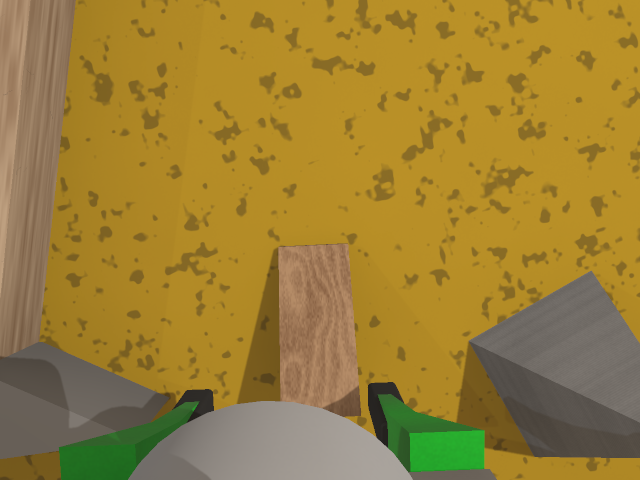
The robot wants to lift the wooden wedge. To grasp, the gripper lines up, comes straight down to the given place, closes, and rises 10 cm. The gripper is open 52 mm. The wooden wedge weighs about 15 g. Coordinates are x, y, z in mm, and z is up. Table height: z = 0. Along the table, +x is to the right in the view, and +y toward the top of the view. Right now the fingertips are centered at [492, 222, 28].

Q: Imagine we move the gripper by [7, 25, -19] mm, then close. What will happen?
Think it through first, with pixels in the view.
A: Open fingertips: [244, 315] and [380, 310]
Their height above the table: 9 mm
Way in: clear.
The fingers overlap it by 7 mm from their tips.
Width at the pads: 26 mm
Once gripped, the pads press on it head-on.
Weight: about 15 g
Center of mass: [317, 341], 11 mm horizontally from the middle of where it's gripped
The pads can hold that.
Answer: It's held firmly, and lifts cleanly.

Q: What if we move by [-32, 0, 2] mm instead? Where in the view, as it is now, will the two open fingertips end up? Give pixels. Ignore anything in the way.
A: [116, 406] and [273, 400]

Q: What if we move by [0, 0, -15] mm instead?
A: [223, 383] and [362, 378]
